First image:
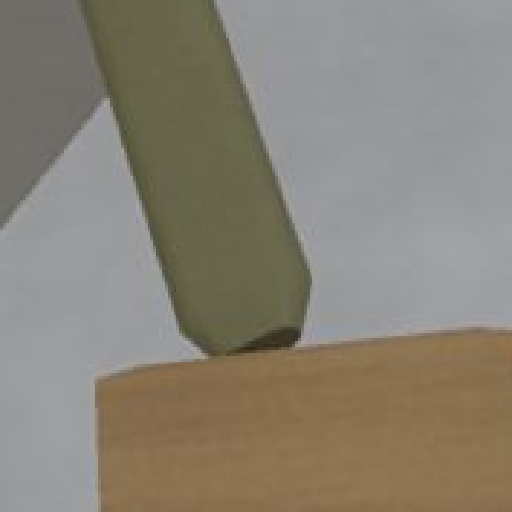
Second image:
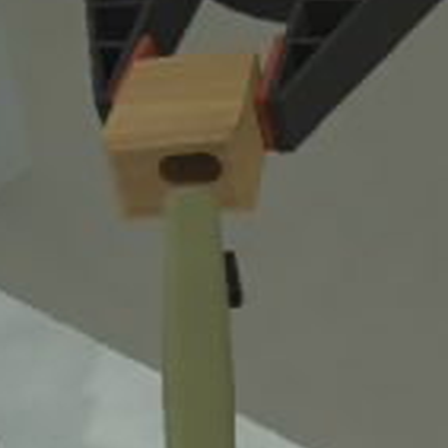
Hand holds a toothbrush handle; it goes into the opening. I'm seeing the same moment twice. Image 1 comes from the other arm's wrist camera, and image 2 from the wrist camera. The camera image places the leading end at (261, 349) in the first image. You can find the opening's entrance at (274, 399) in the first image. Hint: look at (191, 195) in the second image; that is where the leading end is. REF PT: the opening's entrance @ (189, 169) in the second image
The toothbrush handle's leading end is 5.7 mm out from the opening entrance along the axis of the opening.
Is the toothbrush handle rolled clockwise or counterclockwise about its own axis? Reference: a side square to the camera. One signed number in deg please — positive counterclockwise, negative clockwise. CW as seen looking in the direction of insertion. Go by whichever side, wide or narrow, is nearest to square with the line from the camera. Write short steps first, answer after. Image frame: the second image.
Across its leading end, its midline runs from (174, 192) to (207, 198)
Square to the camera, that would run from (174, 195) to (207, 194)
So it's rolled about 14° clockwise
So: -14
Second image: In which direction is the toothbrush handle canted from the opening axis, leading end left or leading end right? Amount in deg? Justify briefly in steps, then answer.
Leading end at (191, 195)
50 mm back along its center line: (197, 352)
If it were straight, that would be at (140, 372)
The difference has a component of 48.4 px right
At about 7.01 px/mm, that's 48.4 / 7.01 = 6.9 mm
Its tail end leans asin(6.9 / 50) = 8° that way, so its leading end points left
So: left, 8°
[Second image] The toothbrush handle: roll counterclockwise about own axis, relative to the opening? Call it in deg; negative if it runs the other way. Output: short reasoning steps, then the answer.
Across its leading end, its midline runs from (174, 192) to (207, 198)
Matched to the opening, that would run from (174, 198) to (207, 192)
So it's rolled about 22° clockwise
So: -22
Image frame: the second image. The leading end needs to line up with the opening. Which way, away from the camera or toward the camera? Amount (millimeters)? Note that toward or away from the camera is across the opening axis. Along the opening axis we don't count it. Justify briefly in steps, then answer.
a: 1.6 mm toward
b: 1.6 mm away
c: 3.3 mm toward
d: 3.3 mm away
The second image: leading end at (191, 195), opening at (189, 169)
The first image: leading end at (261, 349), opening at (274, 399)
Let g be the gap along the axis, d the offset away from the second image's camera, and s the offset to the right in the second image
s ≈ 1.6 mm
In the second image it looks 4.3 mm out along the axis: 0.51 g + 0.86 d - 0.01 s = 4.3
In the first image it looks 3.5 mm out along the axis: 0.82 g - 0.5 d - 0.27 s = 3.5
Solving: g = 5.8 mm, d = 1.6 mm
So: a
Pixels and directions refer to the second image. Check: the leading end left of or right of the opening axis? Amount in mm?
right, 1.6 mm
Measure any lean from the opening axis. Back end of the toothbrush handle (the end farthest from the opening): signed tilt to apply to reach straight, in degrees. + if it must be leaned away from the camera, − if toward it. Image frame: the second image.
7°
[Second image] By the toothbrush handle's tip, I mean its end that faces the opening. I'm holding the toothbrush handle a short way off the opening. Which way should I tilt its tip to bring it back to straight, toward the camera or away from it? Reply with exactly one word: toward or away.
toward
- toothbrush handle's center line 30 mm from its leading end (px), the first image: (157, 36)
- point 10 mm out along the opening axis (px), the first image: (262, 281)
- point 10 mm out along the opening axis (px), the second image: (181, 197)
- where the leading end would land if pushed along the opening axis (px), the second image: (195, 179)
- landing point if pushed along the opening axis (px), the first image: (267, 418)
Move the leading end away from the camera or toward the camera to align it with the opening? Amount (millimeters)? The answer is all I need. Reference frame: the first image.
toward, 2.2 mm
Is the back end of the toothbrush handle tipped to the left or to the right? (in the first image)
left
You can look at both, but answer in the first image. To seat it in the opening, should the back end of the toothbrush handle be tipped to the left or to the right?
right
